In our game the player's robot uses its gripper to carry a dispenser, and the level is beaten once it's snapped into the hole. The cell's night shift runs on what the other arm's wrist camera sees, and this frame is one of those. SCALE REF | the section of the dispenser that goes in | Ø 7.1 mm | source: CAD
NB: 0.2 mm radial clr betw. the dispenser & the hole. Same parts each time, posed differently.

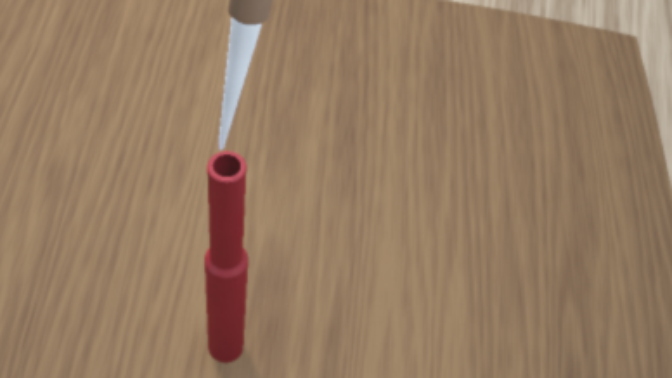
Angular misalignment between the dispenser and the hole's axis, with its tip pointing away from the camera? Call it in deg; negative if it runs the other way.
-4
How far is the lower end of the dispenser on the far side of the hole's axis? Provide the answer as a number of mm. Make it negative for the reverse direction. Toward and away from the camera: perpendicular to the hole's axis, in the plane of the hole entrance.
+4.4

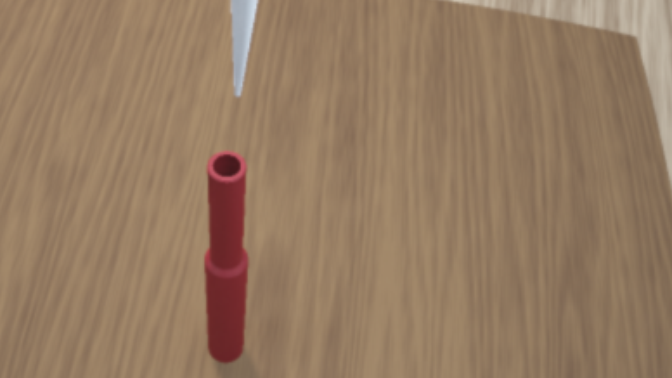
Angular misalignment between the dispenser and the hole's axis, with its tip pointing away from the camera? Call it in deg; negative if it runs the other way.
+3
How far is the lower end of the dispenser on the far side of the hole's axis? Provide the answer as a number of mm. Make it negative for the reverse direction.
-1.1

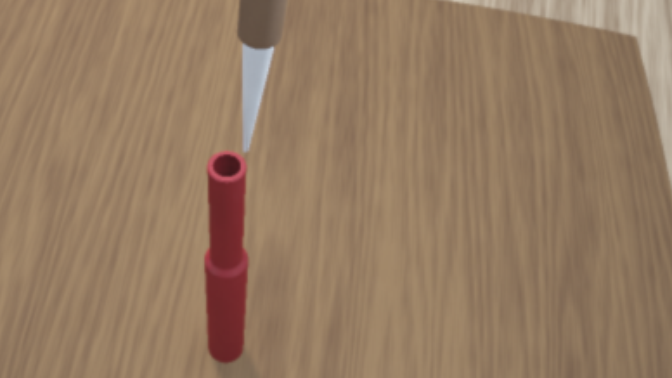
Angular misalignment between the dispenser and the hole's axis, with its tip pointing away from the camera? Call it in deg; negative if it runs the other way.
+6
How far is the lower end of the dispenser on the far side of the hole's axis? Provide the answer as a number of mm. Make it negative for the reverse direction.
-0.8

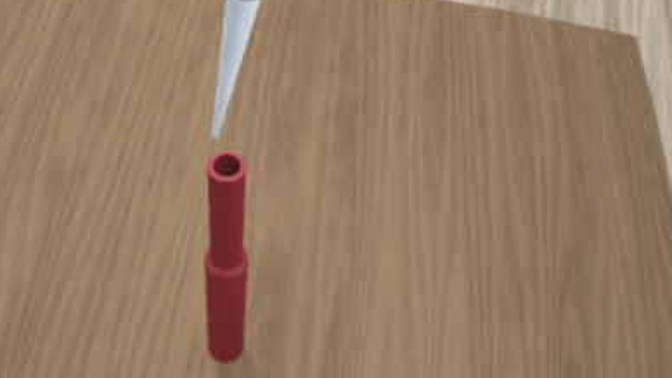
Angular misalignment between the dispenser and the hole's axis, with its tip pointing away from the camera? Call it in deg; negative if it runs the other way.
-4
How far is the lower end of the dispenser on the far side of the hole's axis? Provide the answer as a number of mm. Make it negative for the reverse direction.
-2.8

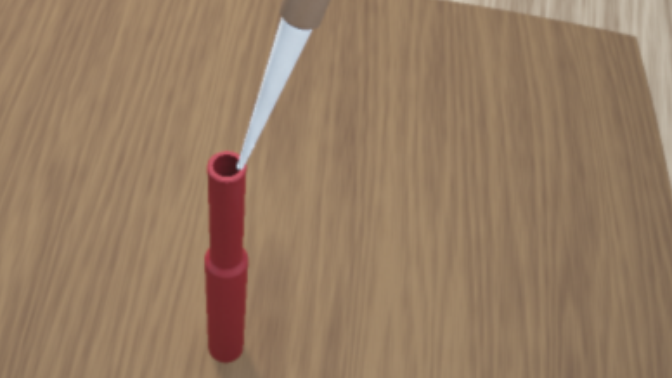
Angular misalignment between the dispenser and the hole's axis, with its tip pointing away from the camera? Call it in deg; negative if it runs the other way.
-11
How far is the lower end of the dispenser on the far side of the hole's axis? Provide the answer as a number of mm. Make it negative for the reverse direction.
-6.9

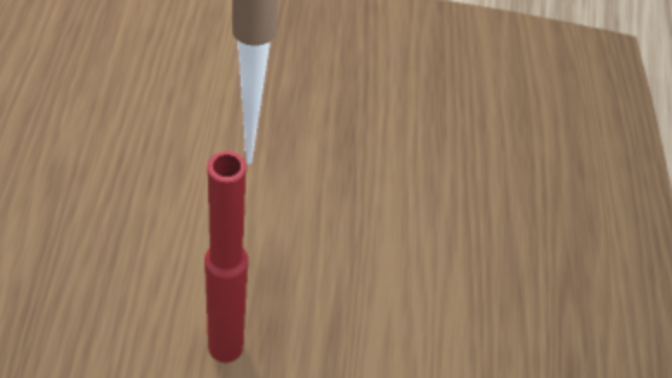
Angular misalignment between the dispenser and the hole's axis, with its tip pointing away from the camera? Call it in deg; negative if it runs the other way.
0
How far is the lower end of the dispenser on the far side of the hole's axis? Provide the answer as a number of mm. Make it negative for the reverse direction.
-2.2
